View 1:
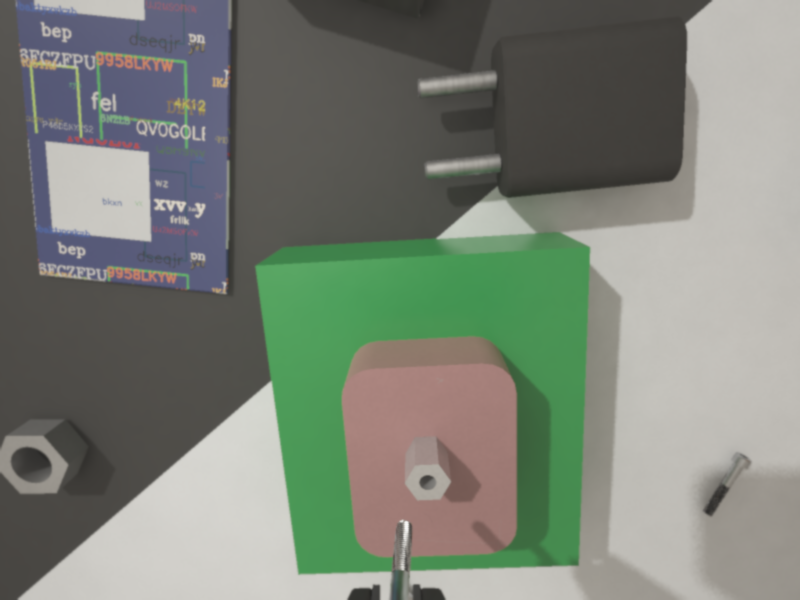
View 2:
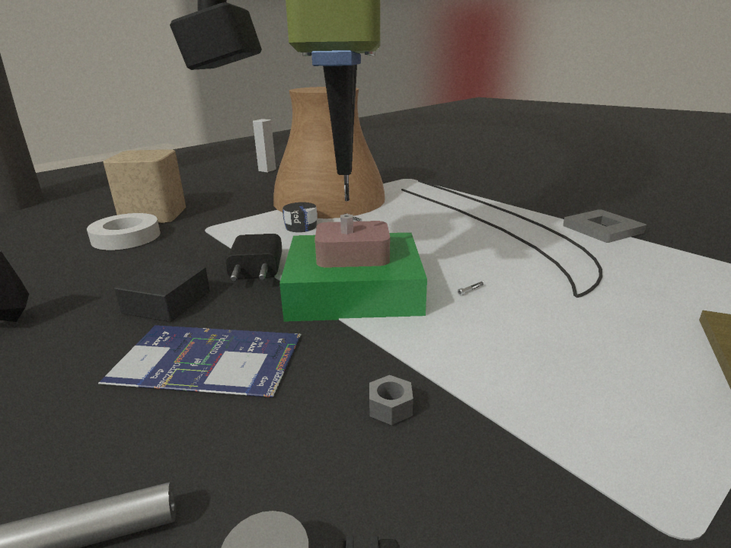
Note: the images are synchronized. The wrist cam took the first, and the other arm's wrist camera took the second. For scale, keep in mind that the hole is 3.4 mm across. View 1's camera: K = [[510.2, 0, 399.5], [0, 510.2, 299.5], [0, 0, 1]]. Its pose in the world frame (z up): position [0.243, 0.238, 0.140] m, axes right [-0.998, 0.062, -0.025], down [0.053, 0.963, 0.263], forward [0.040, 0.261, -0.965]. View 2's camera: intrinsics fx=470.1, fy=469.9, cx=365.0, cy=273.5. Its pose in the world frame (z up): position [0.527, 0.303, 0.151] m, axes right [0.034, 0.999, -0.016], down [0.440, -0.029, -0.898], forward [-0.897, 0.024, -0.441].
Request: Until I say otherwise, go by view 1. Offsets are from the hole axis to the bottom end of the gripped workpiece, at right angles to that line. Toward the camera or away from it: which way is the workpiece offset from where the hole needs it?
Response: Away
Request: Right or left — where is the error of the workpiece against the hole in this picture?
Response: Left
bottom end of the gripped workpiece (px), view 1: (404, 526)
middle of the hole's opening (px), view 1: (427, 482)
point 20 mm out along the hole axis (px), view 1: (431, 559)
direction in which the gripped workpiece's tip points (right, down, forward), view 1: [0.06, -0.26, 0.96]
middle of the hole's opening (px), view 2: (346, 216)
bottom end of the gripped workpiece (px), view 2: (347, 200)
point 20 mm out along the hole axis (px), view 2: (345, 185)
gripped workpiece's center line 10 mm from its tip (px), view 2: (346, 184)
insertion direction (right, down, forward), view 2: [0.02, 0.90, 0.44]
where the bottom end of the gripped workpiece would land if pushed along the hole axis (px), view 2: (347, 218)
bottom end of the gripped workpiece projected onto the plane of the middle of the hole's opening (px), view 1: (405, 486)
